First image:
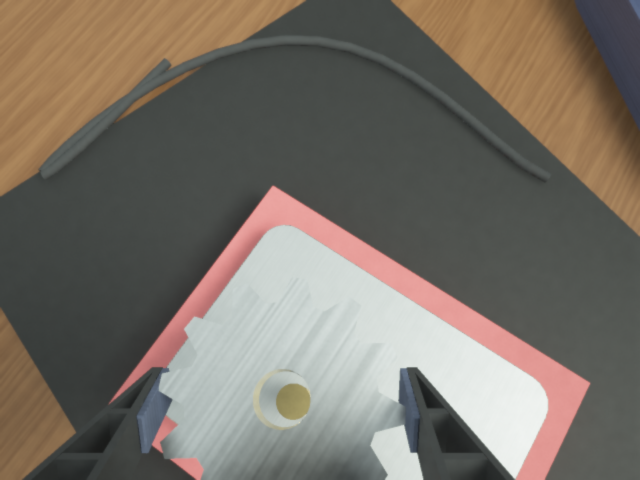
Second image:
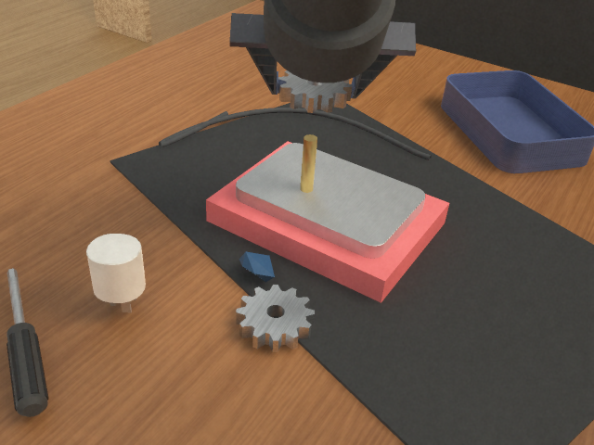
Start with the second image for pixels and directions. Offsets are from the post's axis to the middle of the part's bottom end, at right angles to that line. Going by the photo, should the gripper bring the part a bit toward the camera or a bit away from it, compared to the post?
A bit toward the camera, 0.8 mm.

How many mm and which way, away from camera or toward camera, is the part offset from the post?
0.8 mm away from the camera.

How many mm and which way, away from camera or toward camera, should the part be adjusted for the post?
0.8 mm toward the camera.
